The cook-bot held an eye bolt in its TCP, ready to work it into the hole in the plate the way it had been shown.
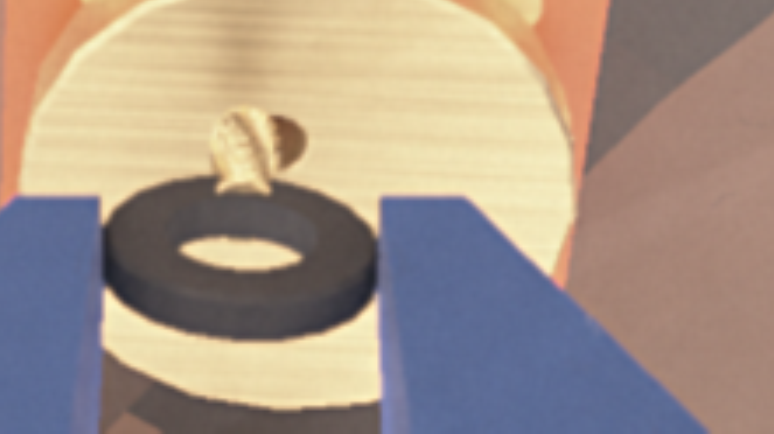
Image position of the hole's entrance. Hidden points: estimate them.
(273, 144)

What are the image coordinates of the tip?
(244, 136)

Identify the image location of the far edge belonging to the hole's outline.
(273, 172)

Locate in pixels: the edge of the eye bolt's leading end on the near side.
(244, 105)

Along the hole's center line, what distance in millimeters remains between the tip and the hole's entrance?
2.3 mm

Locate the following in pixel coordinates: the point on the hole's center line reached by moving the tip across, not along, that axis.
(274, 169)

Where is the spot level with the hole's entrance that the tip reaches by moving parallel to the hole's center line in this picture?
(244, 112)

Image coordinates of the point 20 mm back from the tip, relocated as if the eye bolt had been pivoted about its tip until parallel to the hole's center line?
(245, 381)

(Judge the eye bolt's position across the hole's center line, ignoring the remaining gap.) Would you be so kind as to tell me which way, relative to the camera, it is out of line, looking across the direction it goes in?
Toward the camera

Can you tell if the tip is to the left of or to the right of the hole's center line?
left

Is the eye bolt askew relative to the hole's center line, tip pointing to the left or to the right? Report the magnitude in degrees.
right, 0.8°

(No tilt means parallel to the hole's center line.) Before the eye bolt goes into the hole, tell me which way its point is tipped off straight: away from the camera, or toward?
Away

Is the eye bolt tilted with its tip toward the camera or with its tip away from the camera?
It's tilted 15.4° with its tip away from the camera.
